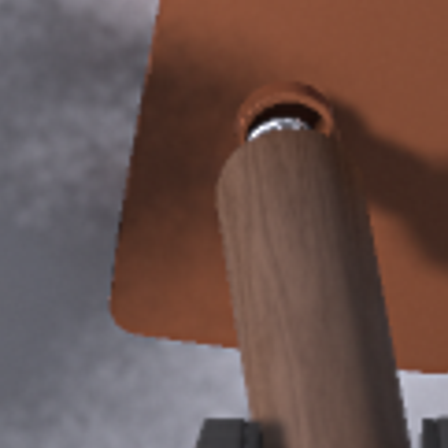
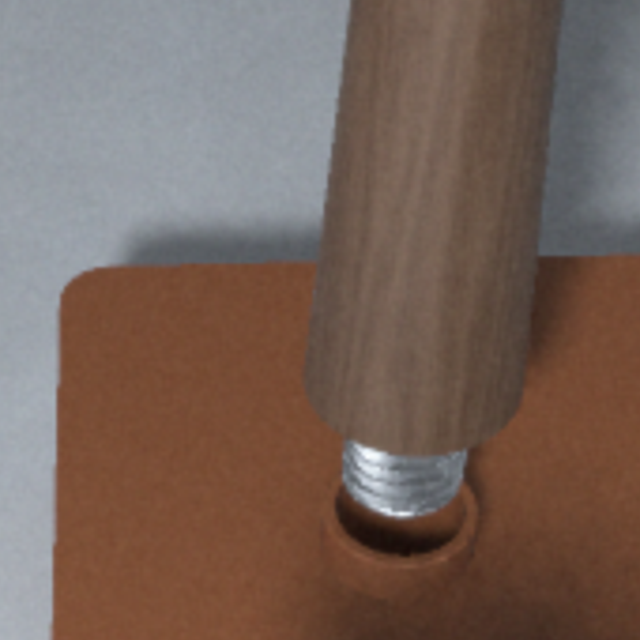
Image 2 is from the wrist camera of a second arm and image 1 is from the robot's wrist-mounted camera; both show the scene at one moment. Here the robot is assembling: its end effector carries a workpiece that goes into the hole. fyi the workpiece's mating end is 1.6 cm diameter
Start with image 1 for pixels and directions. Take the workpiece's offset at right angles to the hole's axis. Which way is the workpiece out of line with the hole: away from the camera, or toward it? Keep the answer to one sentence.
It is out of line toward the camera.

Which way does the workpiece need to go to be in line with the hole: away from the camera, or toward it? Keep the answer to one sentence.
It needs to go away from the camera.

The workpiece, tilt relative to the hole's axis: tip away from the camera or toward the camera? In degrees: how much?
0°

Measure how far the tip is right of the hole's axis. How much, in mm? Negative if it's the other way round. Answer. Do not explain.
-1

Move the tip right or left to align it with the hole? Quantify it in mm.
1 mm right
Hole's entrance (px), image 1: (288, 140)
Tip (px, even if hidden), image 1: (283, 153)
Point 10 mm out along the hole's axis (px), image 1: (291, 162)
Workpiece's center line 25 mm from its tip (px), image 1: (293, 215)
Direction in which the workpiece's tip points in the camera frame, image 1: [-0.11, -0.52, 0.84]
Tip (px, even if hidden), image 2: (401, 476)
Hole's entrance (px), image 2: (400, 507)
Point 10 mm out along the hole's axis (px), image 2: (406, 454)
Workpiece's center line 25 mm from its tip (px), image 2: (418, 330)
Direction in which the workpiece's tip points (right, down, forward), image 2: [0.02, 0.61, 0.79]
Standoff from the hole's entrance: 8 mm
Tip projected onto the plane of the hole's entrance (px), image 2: (397, 516)
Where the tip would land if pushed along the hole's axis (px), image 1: (280, 136)

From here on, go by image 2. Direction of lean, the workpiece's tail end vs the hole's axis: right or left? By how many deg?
0°
